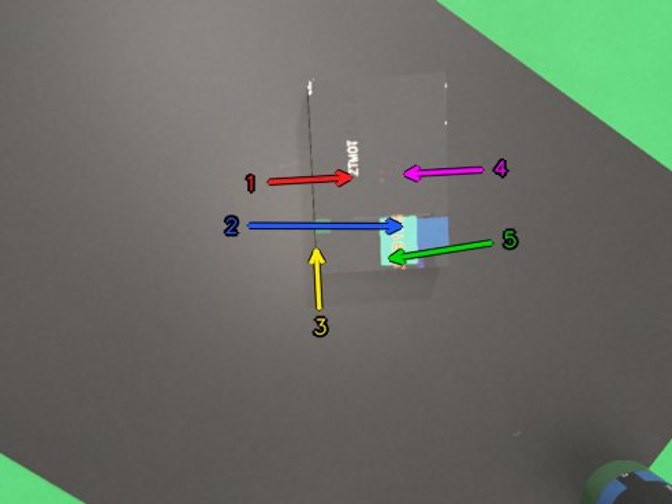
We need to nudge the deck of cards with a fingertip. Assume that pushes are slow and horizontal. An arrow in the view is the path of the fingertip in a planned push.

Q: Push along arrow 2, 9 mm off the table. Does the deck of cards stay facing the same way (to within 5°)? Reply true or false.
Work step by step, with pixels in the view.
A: The push goes from (250, 225) to (399, 226).
In the view, it goes mostly right.
The center of mass is at (377, 176).
The push's line passes below the center of mass.
Pushing right, below the center of mass, turns it counterclockwise.
Answer: false
